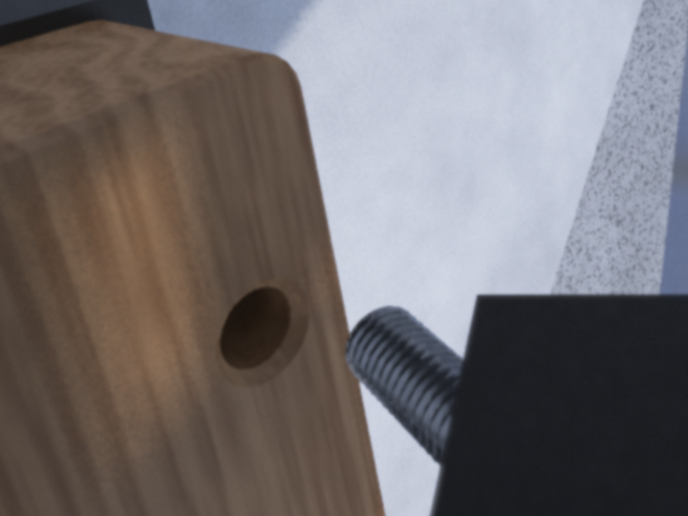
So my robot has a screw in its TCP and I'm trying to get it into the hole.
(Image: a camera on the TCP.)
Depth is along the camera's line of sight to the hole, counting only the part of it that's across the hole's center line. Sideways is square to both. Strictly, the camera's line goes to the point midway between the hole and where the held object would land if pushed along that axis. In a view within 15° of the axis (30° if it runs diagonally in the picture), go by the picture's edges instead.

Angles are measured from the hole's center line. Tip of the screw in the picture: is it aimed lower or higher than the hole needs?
higher
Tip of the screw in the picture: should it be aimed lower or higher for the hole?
lower
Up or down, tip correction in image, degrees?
Down 13°
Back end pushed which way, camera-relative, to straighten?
Away from the camera.
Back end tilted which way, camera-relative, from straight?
Toward the camera.
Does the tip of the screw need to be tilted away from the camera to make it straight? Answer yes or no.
no
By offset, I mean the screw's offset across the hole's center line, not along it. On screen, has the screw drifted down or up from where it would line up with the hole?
Up
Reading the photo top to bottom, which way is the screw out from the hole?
Toward the top
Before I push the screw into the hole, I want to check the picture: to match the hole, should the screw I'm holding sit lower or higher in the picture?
lower
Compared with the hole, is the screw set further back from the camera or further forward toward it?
Further back
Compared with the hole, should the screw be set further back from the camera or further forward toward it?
Further forward
